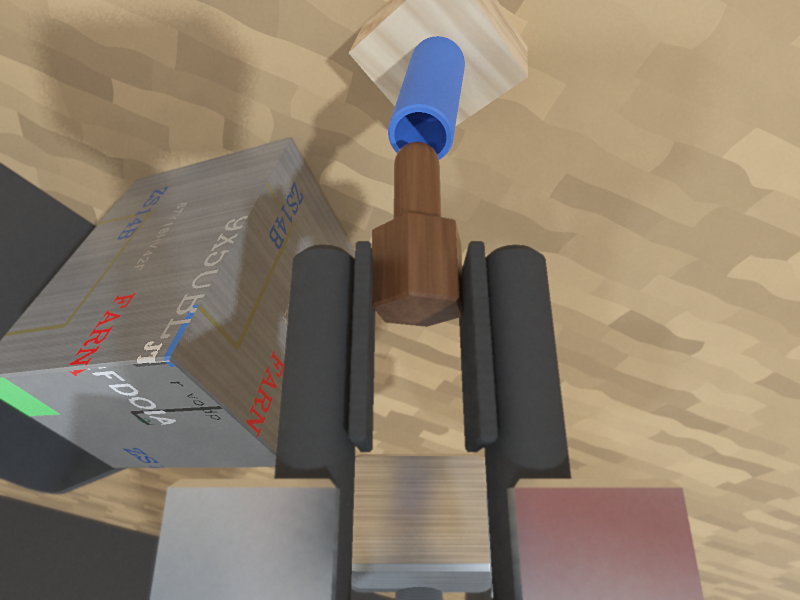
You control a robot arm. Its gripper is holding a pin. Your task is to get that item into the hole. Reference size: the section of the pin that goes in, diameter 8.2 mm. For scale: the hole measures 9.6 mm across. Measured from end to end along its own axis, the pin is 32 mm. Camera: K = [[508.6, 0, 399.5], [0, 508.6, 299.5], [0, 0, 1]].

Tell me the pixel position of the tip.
(416, 147)

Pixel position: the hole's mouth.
(420, 136)

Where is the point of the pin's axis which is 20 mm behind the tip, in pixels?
(417, 244)

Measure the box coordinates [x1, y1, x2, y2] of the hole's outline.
[394, 112, 446, 159]

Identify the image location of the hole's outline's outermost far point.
(414, 158)

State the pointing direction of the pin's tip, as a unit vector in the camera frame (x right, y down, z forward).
[0.00, -0.93, 0.37]

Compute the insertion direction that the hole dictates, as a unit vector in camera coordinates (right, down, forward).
[0.15, -0.74, 0.65]

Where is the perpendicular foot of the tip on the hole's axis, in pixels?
(419, 141)

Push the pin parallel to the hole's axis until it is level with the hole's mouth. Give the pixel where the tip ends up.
(417, 142)

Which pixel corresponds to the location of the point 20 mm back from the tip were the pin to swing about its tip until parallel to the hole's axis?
(399, 216)

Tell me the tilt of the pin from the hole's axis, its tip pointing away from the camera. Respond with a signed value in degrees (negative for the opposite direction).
-18

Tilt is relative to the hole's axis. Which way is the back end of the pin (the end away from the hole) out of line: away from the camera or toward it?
Away from the camera

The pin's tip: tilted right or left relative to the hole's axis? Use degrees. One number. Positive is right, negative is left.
-12

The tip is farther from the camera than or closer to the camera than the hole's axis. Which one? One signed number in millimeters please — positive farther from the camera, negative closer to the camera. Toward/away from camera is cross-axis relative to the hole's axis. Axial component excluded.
+1

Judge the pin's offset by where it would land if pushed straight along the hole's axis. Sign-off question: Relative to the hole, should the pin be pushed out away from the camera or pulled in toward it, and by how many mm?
In toward the camera, 1 mm
